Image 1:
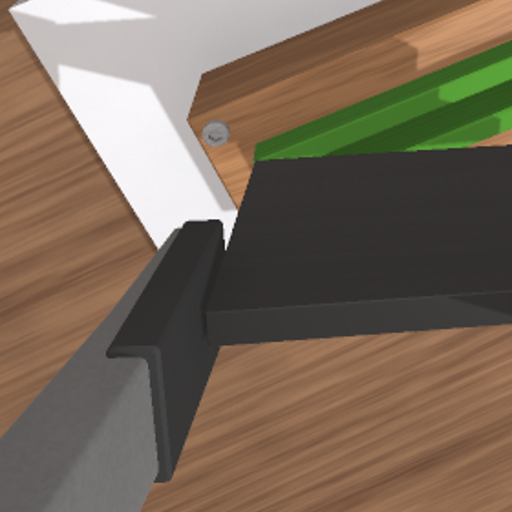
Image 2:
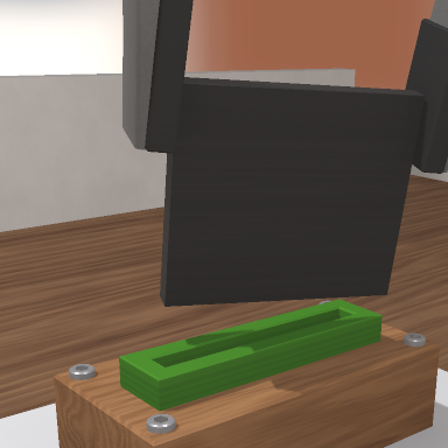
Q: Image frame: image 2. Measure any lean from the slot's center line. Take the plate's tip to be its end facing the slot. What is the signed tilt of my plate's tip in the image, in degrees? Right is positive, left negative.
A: -5°

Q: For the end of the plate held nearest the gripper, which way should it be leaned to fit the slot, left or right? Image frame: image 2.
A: left

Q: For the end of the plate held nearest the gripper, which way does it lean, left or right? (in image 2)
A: right

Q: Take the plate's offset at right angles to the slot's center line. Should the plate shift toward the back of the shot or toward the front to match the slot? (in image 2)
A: Toward the front

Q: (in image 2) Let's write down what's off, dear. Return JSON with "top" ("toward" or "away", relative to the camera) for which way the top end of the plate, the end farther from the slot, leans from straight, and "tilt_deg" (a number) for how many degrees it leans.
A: {"top": "toward", "tilt_deg": 7}

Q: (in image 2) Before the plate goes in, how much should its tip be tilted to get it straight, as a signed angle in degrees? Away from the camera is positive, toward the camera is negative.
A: -7°

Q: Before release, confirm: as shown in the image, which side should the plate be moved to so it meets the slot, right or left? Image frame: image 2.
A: Left

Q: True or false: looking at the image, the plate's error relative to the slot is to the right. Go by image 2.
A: True

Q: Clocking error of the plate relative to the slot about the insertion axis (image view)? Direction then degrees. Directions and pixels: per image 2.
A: CW 20 deg

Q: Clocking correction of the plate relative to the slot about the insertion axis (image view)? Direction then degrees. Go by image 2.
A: CCW 20 deg
